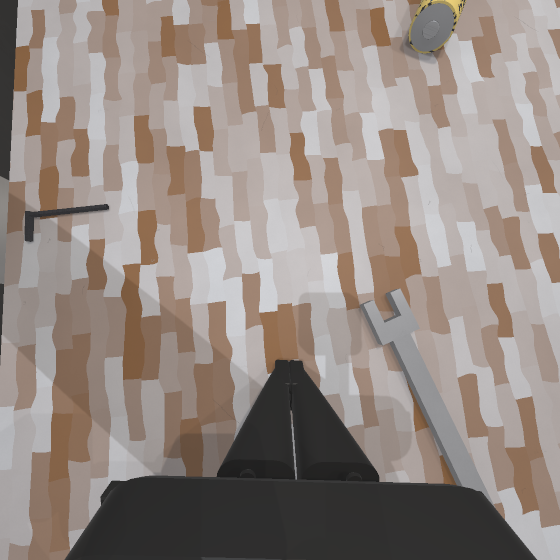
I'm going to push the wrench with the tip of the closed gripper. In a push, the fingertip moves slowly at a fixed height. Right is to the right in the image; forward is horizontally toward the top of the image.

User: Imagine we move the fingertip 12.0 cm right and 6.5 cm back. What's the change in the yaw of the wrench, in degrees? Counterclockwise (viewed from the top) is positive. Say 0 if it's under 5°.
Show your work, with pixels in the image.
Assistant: The push goes from [288, 371] to [471, 475].
In the image, it goes mostly right.
The center of mass is at [426, 393].
The push's line passes below the center of mass.
Pushing right, below the center of mass, turns it counterclockwise.
Answer: 12
